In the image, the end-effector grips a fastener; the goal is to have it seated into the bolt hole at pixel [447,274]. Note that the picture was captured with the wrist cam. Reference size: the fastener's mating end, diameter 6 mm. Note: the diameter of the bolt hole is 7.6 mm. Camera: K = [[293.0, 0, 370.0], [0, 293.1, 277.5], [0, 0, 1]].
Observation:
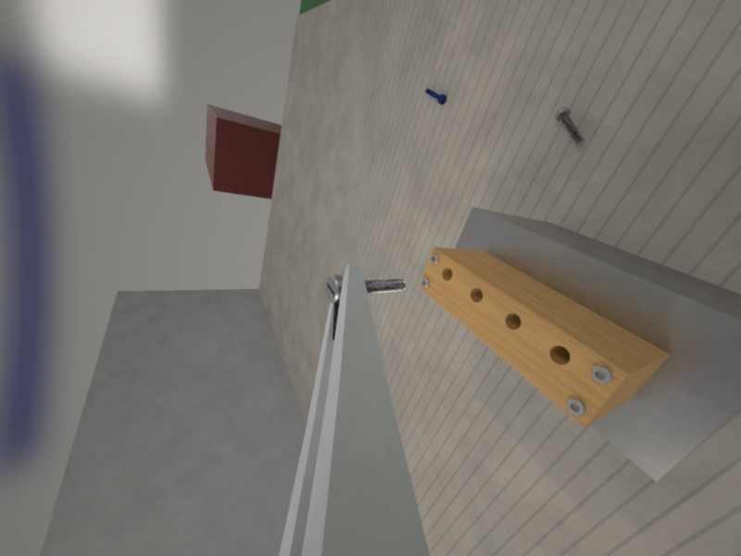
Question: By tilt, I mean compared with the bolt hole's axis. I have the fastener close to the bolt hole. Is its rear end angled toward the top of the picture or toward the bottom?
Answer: Bottom
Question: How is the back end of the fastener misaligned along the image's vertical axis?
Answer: Tilted down
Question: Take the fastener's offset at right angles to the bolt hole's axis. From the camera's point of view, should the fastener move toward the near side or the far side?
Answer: Toward the far side.
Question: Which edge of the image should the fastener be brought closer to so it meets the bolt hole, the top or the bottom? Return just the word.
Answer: top
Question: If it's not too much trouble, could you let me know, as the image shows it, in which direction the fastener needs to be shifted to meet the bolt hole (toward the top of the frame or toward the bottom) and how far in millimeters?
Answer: Toward the top of the frame, 5 mm
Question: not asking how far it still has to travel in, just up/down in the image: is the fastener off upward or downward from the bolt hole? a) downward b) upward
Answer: a
